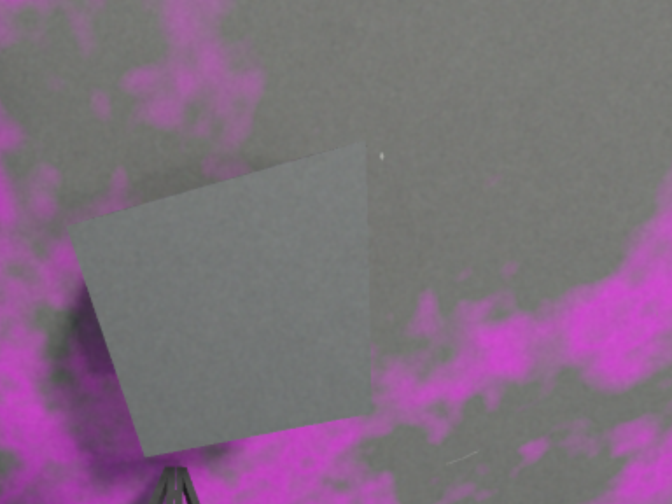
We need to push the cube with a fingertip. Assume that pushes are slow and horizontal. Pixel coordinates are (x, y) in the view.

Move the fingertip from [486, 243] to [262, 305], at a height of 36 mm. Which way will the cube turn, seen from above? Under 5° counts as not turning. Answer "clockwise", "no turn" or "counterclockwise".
no turn
